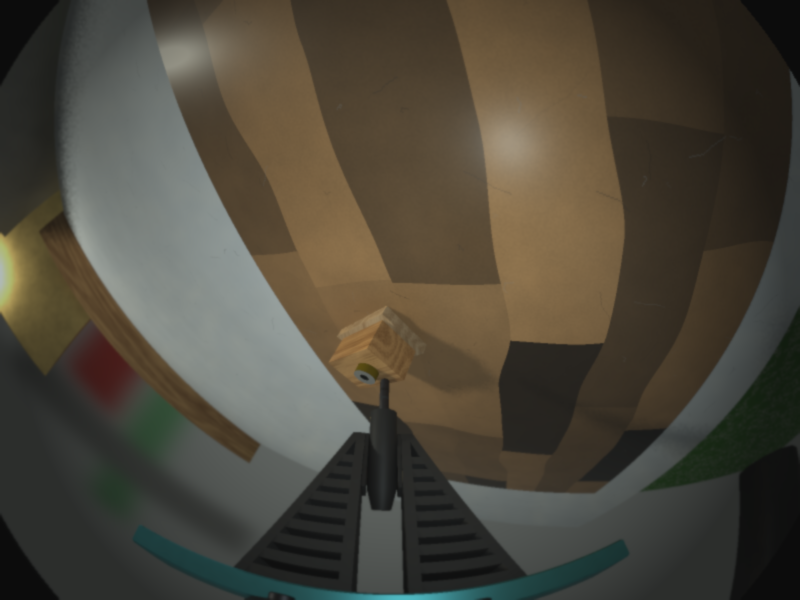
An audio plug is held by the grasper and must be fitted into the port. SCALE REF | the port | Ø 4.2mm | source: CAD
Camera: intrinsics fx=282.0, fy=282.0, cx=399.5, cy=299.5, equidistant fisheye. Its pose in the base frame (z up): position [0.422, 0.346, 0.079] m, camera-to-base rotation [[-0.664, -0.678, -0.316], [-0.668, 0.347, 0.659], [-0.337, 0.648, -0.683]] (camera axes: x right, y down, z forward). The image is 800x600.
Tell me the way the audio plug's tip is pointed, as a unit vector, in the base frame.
[0.25, 0.23, -0.94]

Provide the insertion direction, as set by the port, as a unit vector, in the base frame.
[0.00, 0.00, -1.00]

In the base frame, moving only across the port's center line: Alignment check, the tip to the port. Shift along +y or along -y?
+y

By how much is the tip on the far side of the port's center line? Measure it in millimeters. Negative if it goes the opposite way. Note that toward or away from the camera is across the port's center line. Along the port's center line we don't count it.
-14.3

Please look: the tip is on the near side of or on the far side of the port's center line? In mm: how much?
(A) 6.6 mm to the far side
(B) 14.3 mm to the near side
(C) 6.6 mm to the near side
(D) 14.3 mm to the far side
B

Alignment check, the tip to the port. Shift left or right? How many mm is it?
Left, 7.8 mm

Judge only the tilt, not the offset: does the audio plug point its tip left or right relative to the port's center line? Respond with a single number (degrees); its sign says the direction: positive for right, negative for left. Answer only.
-19

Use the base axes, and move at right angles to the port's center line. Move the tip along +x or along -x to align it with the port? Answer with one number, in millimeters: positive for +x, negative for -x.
0.0

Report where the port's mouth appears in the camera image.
(364, 377)

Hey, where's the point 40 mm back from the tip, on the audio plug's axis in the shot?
(381, 485)

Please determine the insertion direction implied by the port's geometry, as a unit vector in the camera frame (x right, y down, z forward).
[0.34, -0.65, 0.68]

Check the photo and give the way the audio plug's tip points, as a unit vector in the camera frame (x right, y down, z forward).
[0.00, -0.70, 0.71]

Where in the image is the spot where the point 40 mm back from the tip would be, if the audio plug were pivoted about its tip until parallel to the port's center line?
(340, 475)
